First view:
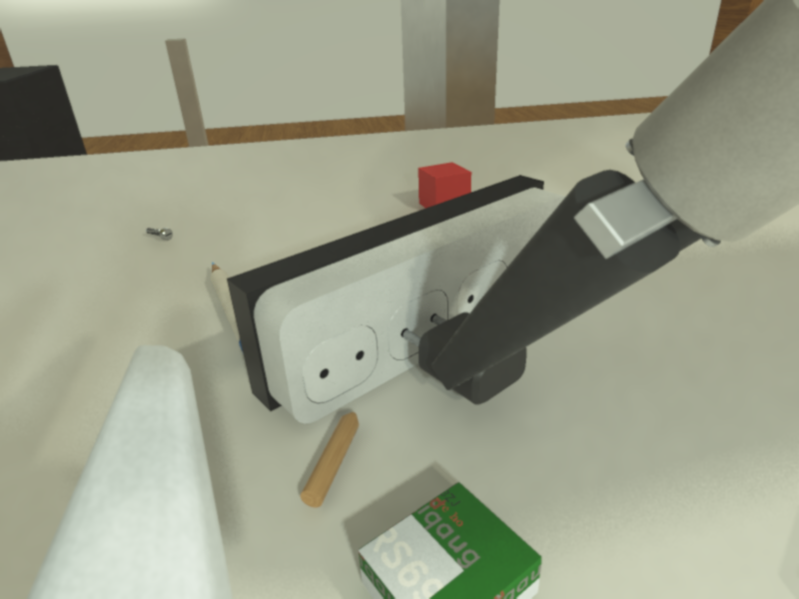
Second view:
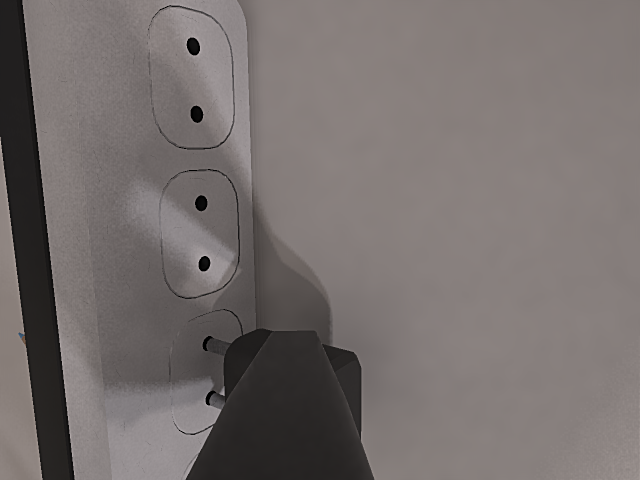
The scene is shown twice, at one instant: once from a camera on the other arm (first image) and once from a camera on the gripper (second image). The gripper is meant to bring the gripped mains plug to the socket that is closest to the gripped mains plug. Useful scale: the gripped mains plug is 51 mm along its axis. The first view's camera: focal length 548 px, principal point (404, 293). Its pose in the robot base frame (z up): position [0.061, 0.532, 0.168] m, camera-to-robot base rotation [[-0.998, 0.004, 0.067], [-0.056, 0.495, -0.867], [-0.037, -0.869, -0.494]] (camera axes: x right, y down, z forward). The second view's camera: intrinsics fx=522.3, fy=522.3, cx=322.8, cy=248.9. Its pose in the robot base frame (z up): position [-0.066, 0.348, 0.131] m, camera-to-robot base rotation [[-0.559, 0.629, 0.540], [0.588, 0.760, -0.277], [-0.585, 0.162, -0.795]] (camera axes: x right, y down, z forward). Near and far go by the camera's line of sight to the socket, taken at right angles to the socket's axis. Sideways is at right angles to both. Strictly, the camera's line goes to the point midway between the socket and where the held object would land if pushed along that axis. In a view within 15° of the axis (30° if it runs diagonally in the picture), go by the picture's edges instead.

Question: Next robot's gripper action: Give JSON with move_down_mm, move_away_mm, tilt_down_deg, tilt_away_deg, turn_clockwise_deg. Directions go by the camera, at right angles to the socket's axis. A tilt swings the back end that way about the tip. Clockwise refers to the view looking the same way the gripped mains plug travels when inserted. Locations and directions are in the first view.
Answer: {"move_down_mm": 0.0, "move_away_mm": 0.1, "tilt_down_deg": 0, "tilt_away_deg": 0, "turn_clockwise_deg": 0}
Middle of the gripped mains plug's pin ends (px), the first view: (420, 326)
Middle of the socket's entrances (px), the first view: (419, 325)
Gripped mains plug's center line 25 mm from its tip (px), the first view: (458, 347)
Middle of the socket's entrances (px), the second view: (209, 371)
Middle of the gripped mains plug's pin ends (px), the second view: (212, 372)
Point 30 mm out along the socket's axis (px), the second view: (279, 396)
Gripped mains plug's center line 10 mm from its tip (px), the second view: (234, 379)
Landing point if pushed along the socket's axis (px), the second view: (209, 371)
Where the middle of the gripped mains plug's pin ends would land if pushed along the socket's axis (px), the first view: (419, 325)
